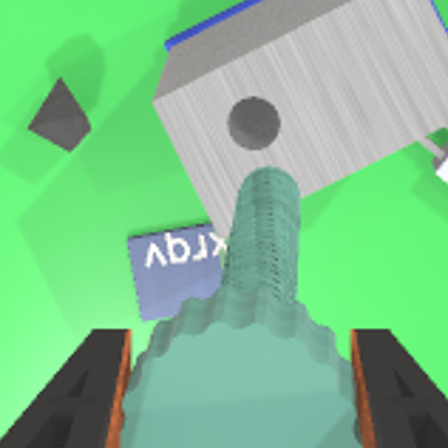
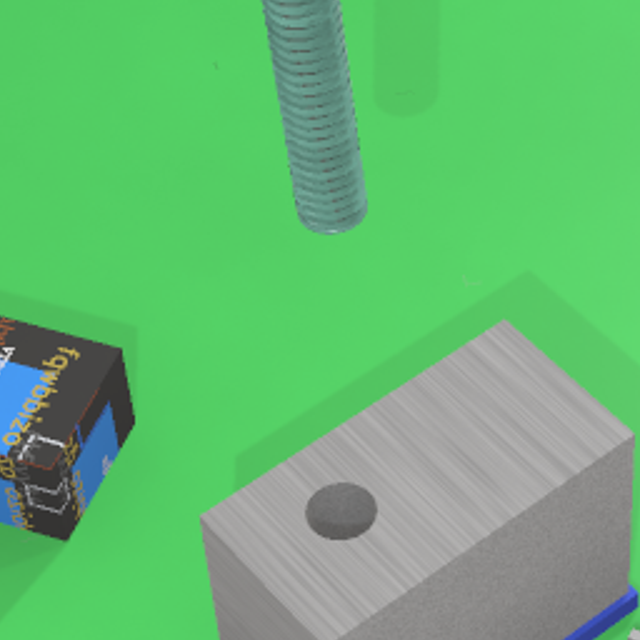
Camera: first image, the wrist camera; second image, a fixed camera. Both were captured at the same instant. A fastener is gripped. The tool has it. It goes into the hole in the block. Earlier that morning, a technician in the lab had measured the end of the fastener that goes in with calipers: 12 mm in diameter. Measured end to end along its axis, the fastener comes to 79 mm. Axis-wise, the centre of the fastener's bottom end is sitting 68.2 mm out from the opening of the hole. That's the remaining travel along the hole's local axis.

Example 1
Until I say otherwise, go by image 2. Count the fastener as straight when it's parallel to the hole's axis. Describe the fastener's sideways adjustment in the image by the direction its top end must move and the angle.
Right, 2°

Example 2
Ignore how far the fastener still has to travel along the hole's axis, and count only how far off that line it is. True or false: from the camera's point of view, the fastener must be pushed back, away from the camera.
False

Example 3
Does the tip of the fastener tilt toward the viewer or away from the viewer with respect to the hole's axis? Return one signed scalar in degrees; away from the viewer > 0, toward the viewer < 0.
-1

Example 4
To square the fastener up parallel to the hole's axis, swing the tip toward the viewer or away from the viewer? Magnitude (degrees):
away, 1°

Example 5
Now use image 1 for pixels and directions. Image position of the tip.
(269, 197)

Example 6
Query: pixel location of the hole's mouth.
(253, 123)

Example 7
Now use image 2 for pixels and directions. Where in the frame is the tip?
(332, 210)

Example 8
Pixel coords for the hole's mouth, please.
(341, 511)

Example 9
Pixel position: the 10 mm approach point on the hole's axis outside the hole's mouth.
(337, 477)

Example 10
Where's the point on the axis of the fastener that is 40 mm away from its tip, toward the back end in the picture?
(305, 26)

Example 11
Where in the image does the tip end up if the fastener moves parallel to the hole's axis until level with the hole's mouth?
(355, 467)

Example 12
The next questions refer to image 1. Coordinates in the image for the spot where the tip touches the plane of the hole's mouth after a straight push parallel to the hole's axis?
(271, 85)

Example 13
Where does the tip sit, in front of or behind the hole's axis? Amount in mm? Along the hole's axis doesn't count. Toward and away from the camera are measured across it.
in front, 9.4 mm

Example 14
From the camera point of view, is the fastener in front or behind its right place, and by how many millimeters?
In front, 9.4 mm
